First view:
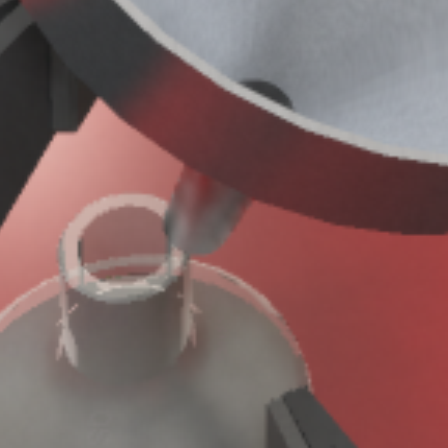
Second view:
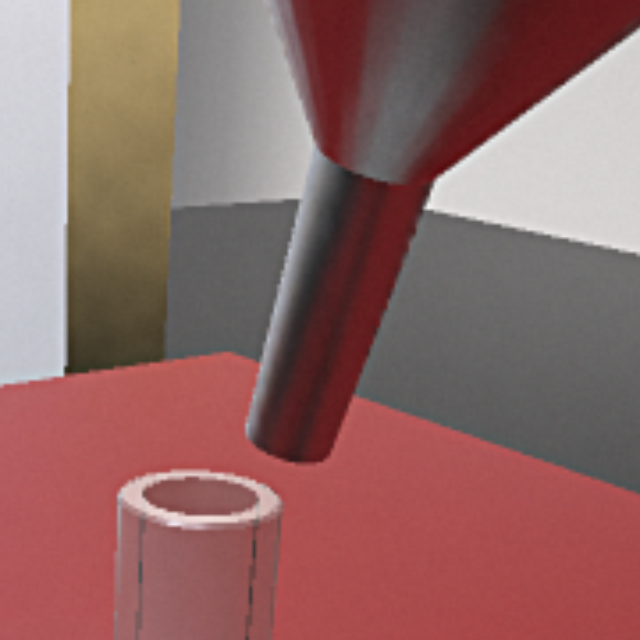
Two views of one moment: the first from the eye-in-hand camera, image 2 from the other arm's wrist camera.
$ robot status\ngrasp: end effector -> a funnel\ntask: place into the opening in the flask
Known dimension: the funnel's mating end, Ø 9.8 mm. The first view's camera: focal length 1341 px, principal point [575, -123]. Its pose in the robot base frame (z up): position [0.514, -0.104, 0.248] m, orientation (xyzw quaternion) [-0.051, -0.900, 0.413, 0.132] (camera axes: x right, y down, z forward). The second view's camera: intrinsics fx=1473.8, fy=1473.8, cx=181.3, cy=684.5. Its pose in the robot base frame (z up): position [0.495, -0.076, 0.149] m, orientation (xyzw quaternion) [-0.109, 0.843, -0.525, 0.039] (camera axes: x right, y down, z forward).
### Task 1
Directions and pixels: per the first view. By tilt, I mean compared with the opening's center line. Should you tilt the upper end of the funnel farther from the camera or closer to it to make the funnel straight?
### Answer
farther

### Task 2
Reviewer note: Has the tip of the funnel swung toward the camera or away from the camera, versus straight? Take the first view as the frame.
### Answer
The tip has swung 9.7° away from the camera.

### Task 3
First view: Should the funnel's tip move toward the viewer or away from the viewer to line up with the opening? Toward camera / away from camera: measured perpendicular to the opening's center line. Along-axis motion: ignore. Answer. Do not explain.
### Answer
Away

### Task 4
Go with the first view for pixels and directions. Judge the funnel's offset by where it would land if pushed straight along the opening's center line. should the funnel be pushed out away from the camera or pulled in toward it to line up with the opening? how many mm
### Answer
pushed out away from the camera, 2.8 mm

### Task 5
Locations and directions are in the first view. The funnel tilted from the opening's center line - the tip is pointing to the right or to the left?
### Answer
Left

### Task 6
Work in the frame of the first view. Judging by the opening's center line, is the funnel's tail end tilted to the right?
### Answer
Yes

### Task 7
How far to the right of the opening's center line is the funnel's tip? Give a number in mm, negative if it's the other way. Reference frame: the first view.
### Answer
8.0

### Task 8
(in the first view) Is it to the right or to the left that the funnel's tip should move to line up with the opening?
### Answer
Left

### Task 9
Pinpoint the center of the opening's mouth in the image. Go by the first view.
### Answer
[125, 243]

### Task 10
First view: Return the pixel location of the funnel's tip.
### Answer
[197, 223]

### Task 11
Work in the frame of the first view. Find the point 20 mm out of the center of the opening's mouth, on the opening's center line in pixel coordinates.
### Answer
[123, 136]

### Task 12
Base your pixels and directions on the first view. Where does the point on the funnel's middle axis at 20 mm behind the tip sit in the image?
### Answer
[243, 138]

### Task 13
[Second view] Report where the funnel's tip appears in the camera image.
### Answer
[288, 439]

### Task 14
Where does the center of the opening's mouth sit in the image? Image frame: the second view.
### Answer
[200, 496]

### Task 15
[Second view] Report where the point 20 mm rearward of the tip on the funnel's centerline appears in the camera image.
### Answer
[356, 222]

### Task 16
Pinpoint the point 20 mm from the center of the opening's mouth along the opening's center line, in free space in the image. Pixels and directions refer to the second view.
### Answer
[213, 275]

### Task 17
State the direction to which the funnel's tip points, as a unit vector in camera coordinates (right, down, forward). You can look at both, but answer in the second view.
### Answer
[-0.22, 0.76, 0.61]

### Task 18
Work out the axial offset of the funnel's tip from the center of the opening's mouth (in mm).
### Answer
7.1

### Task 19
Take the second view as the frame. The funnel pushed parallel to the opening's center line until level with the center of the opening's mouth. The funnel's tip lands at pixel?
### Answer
[282, 515]

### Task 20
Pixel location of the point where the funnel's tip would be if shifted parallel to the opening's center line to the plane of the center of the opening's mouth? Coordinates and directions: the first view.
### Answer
[195, 258]

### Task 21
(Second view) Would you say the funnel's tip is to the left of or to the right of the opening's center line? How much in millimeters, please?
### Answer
7.5 mm right

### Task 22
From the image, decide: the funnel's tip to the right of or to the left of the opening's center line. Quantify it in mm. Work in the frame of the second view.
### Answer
7.5 mm right
